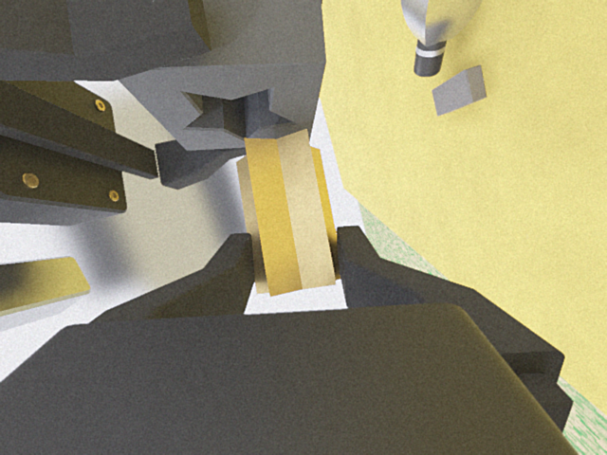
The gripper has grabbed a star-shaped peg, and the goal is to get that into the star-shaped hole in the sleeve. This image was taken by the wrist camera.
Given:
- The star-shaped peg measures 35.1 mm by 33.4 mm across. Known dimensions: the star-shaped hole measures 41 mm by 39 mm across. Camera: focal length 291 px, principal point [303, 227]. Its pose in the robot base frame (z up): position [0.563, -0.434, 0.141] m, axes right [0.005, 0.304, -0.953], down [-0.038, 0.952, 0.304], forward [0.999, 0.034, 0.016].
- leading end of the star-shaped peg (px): [277, 150]
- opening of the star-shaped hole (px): [238, 118]
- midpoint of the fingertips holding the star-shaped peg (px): [296, 250]
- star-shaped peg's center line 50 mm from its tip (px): [300, 277]
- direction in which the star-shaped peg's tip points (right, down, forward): [-0.18, -0.98, 0.11]
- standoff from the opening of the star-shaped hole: 8.7 mm
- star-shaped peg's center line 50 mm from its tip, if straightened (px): [286, 278]
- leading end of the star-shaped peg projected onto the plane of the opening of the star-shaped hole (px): [276, 128]
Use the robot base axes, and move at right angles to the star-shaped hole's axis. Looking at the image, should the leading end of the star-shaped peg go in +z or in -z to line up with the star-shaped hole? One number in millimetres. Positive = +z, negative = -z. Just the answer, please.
11.8
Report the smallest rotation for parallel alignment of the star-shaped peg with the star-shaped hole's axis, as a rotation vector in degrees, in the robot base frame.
[6, 1, -1]
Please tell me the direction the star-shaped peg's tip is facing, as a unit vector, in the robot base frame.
[0.15, -0.98, -0.13]
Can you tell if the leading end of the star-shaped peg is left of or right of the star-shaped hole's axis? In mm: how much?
right, 13.8 mm
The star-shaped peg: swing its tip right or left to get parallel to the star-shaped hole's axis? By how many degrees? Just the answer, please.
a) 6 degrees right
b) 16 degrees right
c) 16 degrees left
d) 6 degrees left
a
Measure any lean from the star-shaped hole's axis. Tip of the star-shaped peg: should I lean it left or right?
Right.
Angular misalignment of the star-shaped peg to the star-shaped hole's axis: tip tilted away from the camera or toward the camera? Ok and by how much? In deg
away, 2 degrees
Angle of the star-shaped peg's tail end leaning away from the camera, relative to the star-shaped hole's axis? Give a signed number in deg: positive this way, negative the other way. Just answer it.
-2
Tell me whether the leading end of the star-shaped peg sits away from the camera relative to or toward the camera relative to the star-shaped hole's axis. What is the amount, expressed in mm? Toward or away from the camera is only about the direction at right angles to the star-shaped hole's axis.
away, 9.2 mm
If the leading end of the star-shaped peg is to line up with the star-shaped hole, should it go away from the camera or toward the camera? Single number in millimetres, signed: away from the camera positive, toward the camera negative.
-9.2
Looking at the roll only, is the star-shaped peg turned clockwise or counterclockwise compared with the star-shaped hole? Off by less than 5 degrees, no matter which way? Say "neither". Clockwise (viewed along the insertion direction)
neither
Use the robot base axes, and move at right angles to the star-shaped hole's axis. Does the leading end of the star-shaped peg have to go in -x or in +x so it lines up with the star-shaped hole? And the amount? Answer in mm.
-x, 11.0 mm
